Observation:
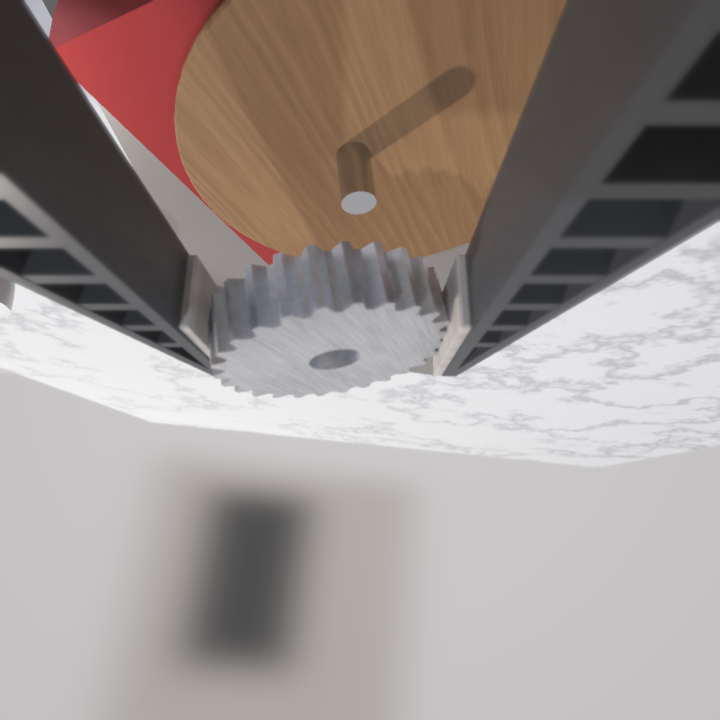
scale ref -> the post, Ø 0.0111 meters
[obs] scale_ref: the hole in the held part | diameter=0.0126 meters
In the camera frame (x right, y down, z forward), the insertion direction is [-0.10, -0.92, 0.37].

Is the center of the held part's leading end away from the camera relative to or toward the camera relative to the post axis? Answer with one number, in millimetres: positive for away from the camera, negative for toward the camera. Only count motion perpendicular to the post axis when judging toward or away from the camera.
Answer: -16.6
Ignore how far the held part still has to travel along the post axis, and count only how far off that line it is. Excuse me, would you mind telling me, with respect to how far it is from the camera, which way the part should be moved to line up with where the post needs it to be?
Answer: Farther from the camera
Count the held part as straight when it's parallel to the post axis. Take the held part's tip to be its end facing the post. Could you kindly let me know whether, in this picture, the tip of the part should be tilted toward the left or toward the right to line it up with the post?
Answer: The tip should be tilted toward the right.
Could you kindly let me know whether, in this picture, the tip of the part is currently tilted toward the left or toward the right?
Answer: The tip is tilted toward the left.
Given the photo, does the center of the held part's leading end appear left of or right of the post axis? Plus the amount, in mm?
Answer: left, 12.0 mm
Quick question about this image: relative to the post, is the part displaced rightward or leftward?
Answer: It's displaced leftward.
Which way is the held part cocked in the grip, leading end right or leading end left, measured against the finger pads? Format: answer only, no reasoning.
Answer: left
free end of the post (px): (358, 203)
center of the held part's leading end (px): (326, 308)
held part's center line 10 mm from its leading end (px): (332, 345)
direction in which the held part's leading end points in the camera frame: [-0.18, -0.91, 0.36]
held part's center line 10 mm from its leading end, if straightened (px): (329, 345)
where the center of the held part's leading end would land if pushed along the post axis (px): (314, 169)
